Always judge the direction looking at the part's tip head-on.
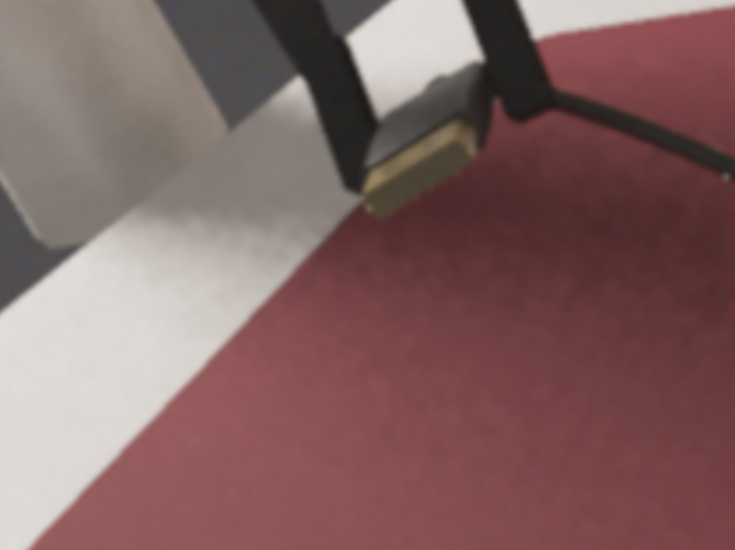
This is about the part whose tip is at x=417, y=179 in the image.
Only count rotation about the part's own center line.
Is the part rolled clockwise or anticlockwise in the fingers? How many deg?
7° anticlockwise
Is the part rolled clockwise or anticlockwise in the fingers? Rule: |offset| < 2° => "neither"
Anticlockwise
